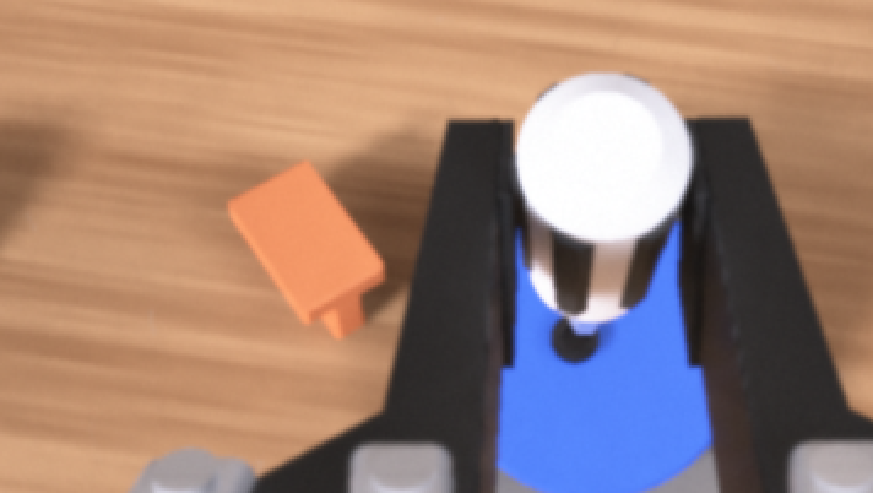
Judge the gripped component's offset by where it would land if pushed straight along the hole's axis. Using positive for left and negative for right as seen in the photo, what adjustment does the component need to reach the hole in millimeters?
+1 mm

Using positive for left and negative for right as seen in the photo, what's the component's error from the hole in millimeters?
-1 mm

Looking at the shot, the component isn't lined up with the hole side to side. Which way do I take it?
Left
